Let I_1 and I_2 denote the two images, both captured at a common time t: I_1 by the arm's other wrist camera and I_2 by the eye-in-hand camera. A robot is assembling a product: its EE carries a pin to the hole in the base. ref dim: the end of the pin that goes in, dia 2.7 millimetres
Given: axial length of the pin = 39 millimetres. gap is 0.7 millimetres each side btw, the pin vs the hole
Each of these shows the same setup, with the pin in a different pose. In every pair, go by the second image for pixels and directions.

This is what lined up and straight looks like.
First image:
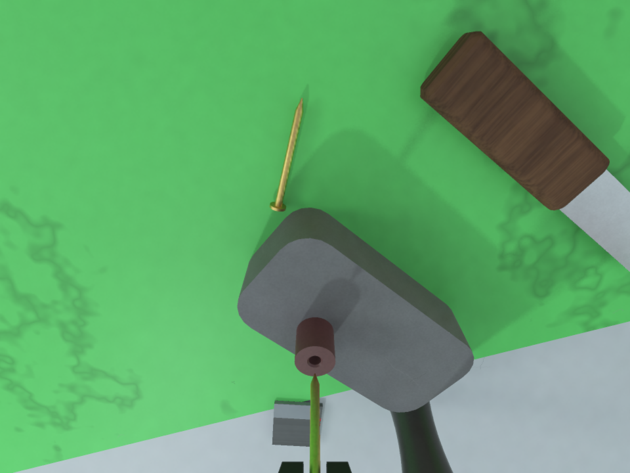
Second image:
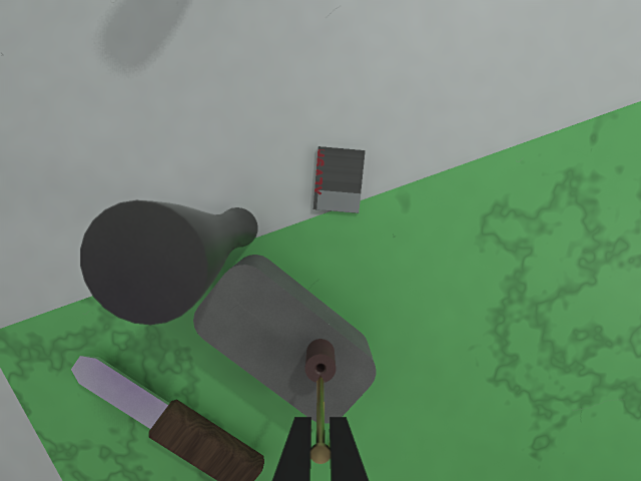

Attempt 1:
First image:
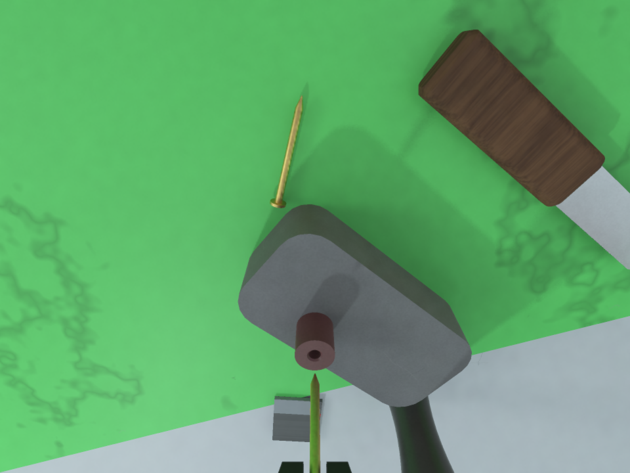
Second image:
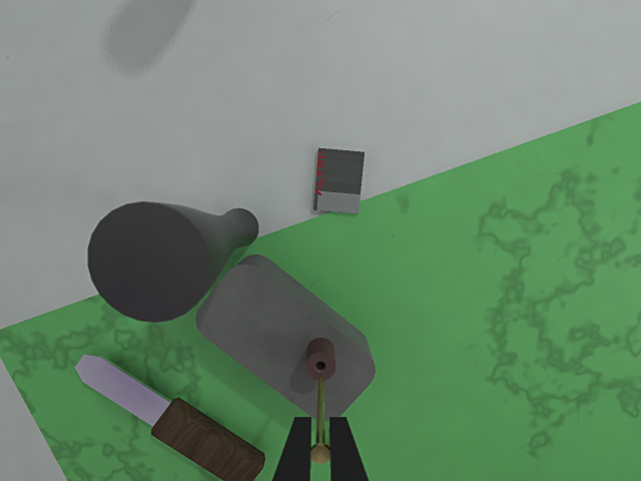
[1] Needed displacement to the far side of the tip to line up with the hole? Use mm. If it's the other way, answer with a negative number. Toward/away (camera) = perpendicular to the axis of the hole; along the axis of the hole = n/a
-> 0
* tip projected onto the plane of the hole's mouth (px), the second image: x=320, y=365

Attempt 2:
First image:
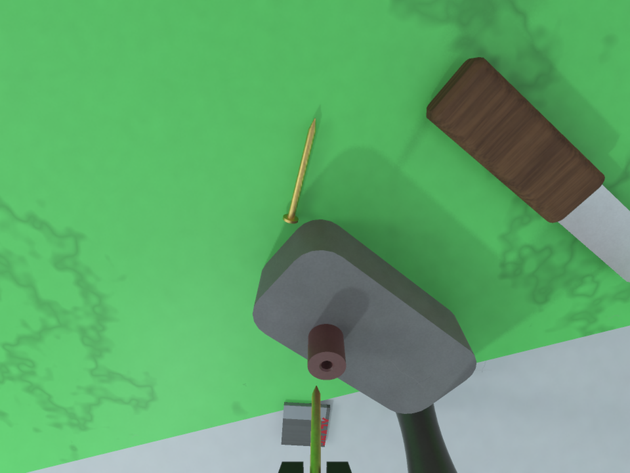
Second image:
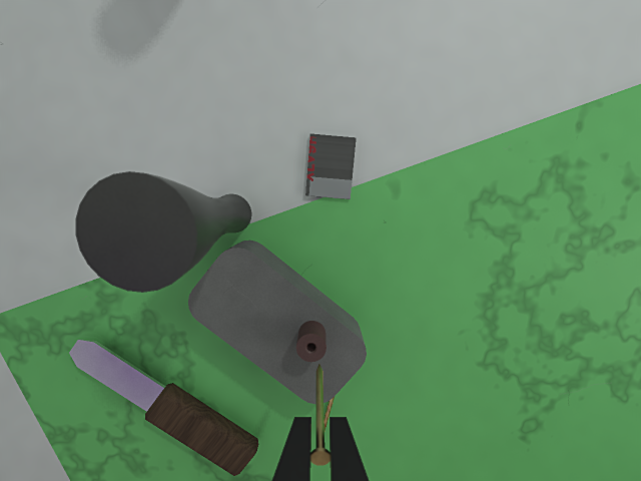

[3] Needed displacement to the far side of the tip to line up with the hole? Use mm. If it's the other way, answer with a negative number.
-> -2
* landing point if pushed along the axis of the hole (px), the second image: x=319, y=351

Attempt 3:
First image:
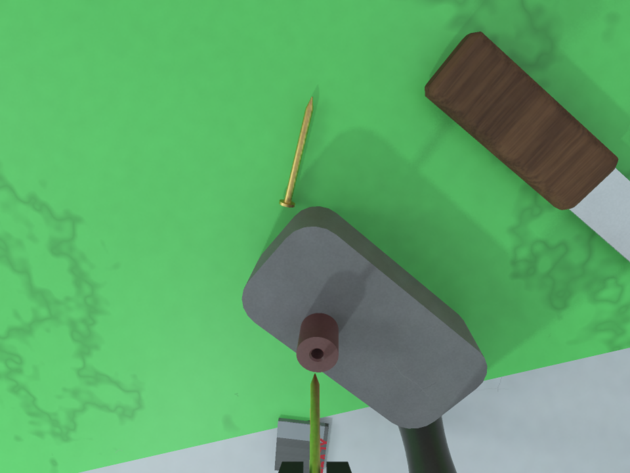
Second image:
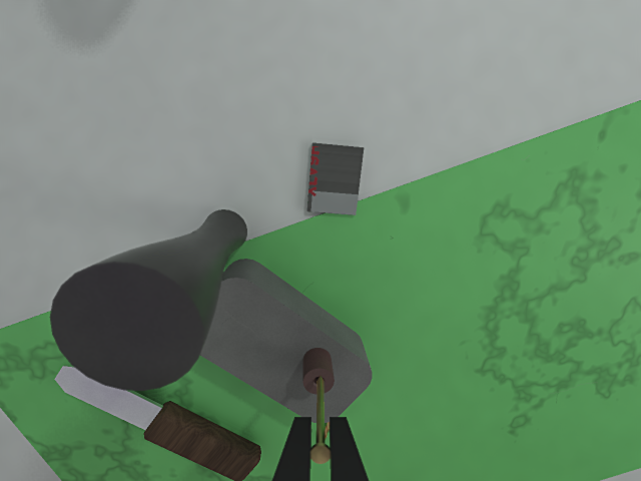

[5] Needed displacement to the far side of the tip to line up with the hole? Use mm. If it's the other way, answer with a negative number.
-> 5
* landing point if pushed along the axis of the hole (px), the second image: x=320, y=371
